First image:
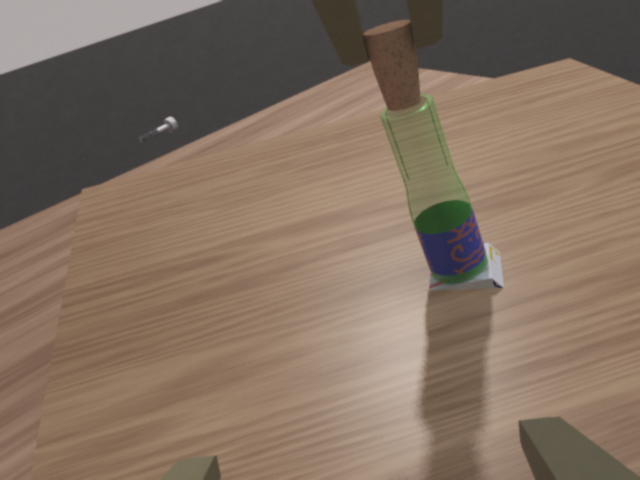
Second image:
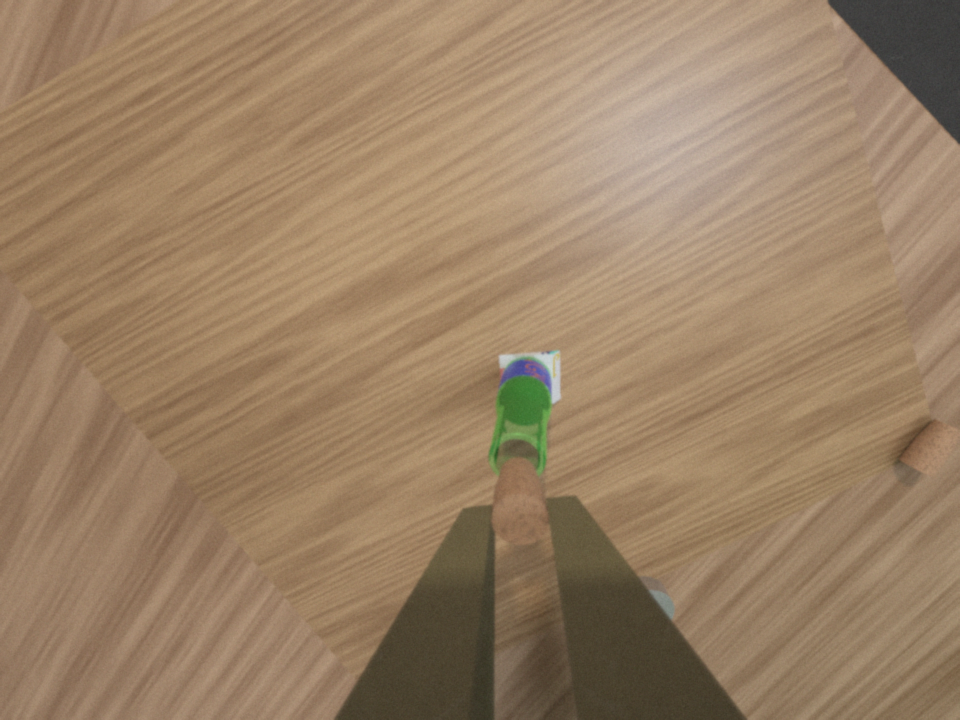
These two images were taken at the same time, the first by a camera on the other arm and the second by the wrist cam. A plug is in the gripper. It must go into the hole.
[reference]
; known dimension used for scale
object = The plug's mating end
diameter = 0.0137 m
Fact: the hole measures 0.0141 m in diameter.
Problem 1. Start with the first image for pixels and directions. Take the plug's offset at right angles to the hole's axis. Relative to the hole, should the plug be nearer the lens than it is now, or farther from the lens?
Farther

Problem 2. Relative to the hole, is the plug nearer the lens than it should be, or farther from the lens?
Nearer

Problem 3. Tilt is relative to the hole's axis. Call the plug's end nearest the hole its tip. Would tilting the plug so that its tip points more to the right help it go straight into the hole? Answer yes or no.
yes

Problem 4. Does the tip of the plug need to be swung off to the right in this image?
Yes.

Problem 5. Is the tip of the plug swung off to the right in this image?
No.

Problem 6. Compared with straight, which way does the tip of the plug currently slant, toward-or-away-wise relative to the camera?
Toward the camera
